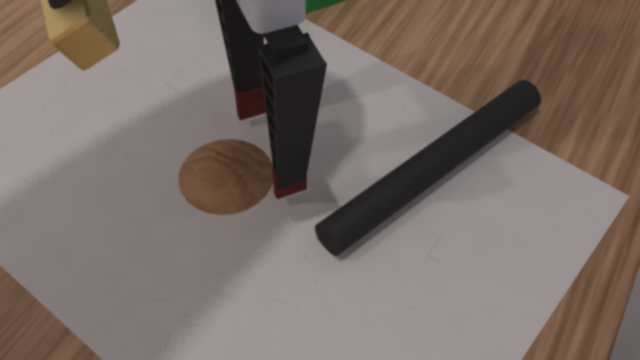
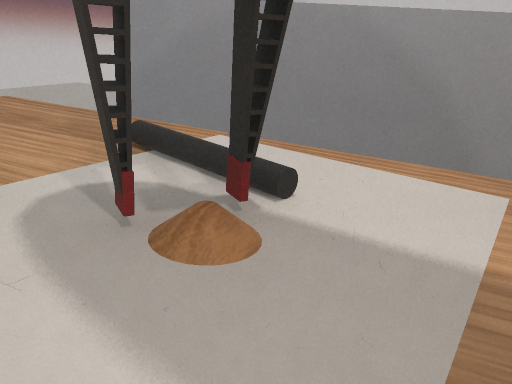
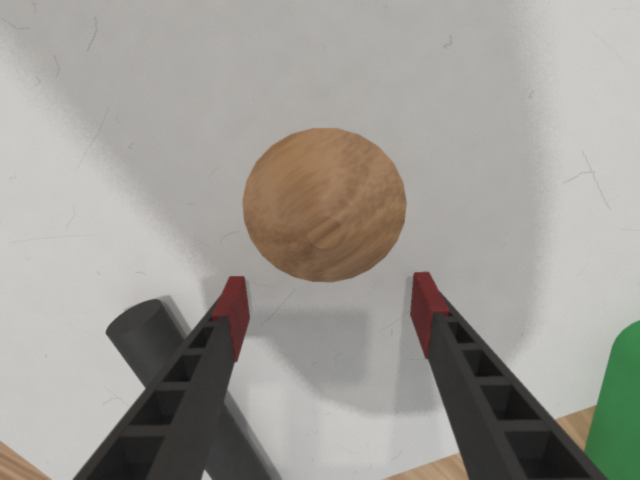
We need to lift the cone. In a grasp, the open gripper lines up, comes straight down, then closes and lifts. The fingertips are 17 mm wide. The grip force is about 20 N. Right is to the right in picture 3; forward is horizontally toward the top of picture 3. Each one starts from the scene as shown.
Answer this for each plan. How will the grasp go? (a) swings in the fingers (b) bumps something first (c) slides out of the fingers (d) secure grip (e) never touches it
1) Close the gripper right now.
e
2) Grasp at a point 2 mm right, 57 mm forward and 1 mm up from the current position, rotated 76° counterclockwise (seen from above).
b
